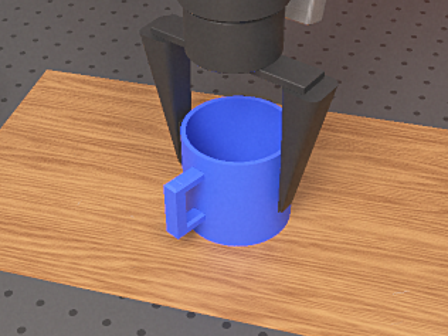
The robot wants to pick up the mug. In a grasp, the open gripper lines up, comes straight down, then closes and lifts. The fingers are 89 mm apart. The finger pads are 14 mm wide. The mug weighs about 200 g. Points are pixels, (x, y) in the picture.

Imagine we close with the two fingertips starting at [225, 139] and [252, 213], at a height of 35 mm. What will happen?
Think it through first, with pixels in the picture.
Way in: clear.
The fingers overlap it by 43 mm from their tips.
Width at the pads: 81 mm
Once gripped, the pads press on it head-on.
Weight: about 200 g
Center of mass: [232, 180], 5 mm horizontally from the middle of where it's gripped
The pads can hold that.
Answer: It's held firmly, and lifts cleanly.
